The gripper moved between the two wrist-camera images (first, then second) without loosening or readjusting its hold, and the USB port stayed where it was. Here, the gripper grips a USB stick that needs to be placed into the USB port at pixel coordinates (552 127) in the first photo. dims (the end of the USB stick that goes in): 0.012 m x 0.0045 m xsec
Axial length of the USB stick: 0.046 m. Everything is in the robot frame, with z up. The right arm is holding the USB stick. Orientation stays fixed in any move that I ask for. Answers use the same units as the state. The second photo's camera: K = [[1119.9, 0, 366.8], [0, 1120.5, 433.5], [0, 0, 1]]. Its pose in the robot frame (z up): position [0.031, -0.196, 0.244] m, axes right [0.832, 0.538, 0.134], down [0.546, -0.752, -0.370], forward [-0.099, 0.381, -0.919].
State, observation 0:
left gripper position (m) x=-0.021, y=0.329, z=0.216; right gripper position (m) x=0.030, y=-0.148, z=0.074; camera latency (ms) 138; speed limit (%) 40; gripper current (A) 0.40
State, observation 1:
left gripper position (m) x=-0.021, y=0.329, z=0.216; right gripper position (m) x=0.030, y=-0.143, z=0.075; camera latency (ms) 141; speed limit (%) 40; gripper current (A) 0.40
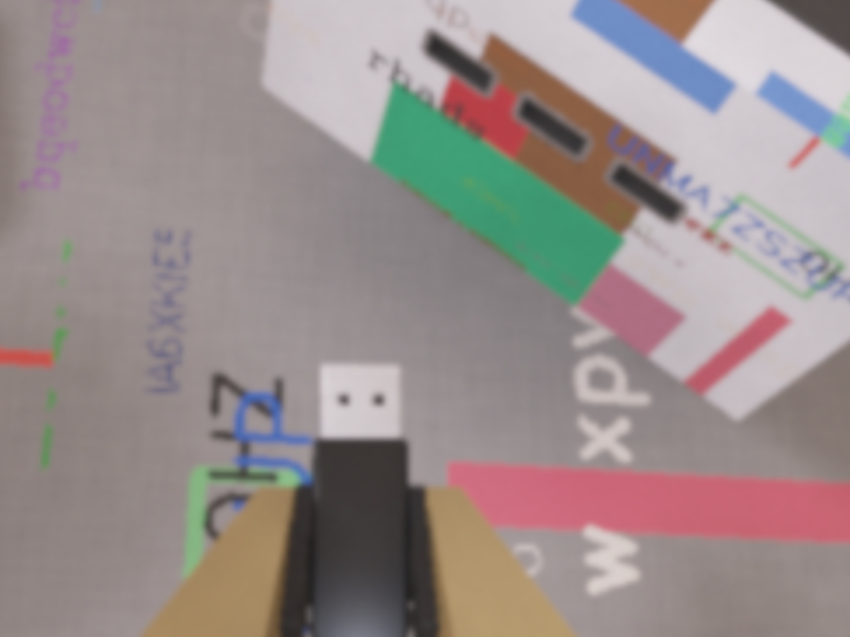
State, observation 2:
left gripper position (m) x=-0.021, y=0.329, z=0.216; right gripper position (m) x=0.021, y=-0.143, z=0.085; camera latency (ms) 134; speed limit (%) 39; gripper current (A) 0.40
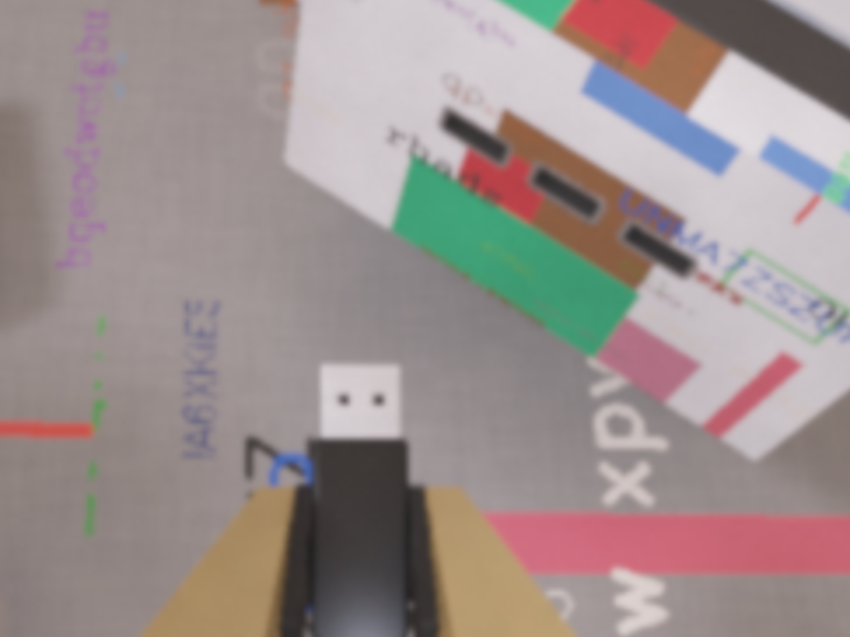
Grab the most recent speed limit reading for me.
39%
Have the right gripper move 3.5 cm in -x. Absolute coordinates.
x=-0.014, y=-0.143, z=0.085
